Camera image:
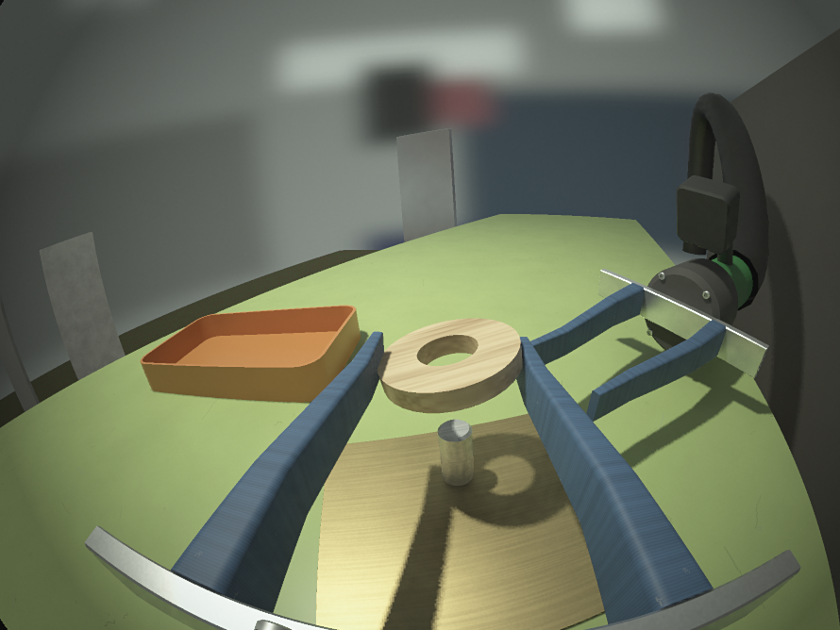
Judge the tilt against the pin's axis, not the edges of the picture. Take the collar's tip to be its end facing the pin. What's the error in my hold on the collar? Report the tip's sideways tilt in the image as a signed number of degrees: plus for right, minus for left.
8°
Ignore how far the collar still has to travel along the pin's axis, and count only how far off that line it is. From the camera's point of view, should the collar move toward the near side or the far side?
Toward the near side.
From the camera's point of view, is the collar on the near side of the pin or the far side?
The far side.
